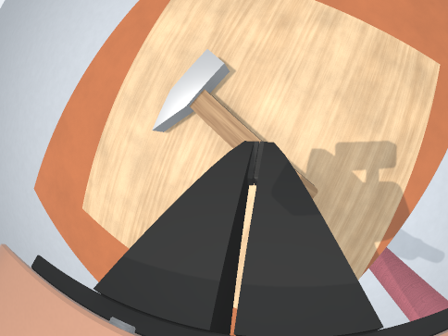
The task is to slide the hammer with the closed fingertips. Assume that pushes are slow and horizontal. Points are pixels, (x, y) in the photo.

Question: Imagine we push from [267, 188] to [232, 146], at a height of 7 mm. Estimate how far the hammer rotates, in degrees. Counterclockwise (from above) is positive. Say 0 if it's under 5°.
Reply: 0
